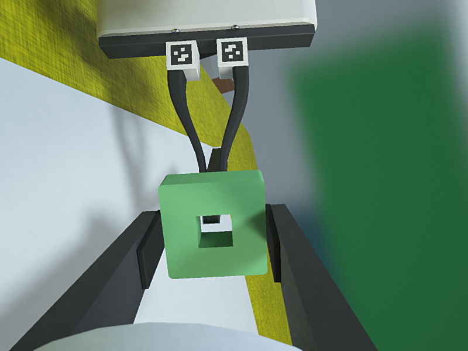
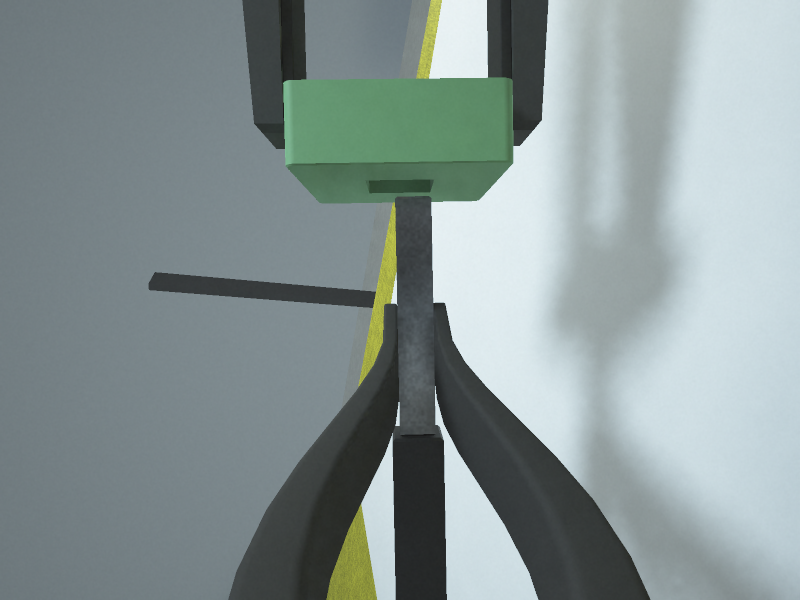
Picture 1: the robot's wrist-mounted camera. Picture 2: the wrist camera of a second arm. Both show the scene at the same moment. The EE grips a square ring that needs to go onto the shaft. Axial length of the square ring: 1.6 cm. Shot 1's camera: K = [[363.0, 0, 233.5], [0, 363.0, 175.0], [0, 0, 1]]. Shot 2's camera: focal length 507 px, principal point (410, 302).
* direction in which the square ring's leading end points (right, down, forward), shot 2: [0.02, 1.00, 0.03]
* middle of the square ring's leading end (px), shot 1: (216, 216)
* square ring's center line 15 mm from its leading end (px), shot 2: (398, 120)
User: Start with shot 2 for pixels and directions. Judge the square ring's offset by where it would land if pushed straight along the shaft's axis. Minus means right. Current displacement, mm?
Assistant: 3 mm
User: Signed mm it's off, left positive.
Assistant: 3 mm
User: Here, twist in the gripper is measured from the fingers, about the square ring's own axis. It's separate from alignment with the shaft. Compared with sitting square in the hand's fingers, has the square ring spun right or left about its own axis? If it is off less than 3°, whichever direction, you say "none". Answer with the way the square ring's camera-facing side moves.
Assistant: none
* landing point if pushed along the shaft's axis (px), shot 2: (400, 198)
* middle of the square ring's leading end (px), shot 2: (399, 186)
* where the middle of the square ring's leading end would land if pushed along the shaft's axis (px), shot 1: (216, 214)
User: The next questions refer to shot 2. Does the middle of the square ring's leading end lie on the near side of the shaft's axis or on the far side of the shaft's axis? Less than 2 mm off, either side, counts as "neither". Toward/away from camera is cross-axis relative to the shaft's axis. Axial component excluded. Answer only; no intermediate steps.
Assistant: neither
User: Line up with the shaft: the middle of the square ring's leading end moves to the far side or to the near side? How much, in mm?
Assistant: far side, 1 mm
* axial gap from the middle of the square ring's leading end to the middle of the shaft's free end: 3 mm
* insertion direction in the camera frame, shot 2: [0.02, 1.00, 0.03]
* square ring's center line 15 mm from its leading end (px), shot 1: (214, 230)
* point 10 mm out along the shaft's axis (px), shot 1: (209, 225)
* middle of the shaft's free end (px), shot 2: (412, 199)
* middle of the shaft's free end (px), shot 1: (210, 216)
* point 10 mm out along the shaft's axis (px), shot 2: (411, 155)
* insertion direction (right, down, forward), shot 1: [0.00, -0.28, 0.96]
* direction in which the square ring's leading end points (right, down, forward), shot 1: [0.00, -0.28, 0.96]
